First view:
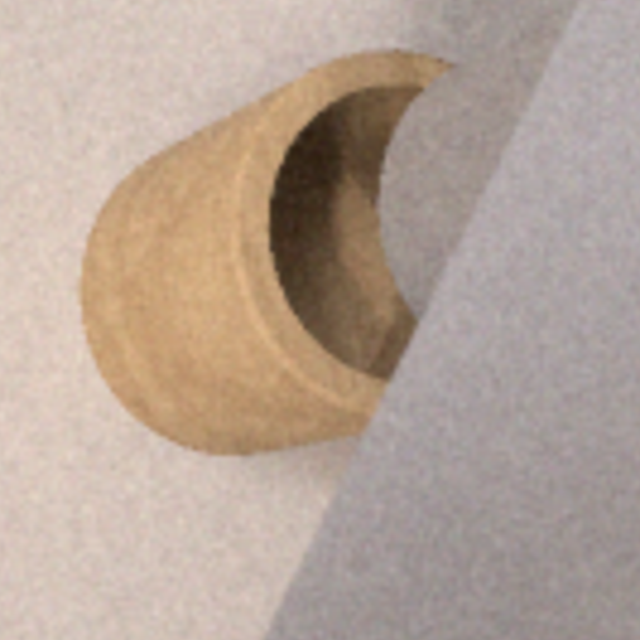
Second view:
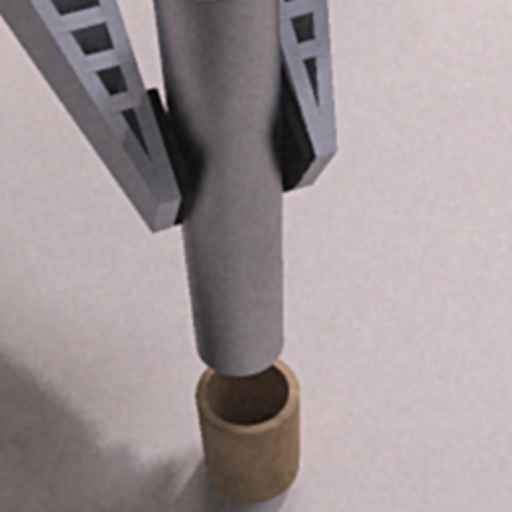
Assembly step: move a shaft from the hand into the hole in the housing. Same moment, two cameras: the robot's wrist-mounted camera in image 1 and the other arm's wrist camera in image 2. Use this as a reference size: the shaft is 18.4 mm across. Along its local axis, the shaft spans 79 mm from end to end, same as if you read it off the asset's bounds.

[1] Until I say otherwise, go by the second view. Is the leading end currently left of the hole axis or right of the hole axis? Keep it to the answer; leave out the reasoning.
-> left

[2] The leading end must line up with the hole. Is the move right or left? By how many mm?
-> 0.8 mm right

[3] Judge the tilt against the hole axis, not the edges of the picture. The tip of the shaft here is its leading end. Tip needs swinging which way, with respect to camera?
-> Away from the camera.

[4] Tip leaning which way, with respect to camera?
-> Toward the camera.

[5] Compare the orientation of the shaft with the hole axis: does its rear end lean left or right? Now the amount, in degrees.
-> 0°

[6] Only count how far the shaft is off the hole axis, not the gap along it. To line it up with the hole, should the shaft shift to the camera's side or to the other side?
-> the camera's side

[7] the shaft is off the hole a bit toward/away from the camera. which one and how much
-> away, 1.1 mm
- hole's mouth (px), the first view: (407, 231)
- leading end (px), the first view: (529, 212)
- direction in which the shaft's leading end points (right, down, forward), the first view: [-0.47, 0.23, 0.86]
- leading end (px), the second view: (239, 342)
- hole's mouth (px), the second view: (247, 391)
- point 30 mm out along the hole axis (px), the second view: (240, 300)
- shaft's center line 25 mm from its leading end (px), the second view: (233, 252)
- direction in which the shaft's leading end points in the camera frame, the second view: [0.07, 0.64, 0.76]
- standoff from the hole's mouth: 15.9 mm
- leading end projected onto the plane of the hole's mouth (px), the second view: (243, 387)
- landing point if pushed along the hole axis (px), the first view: (406, 253)
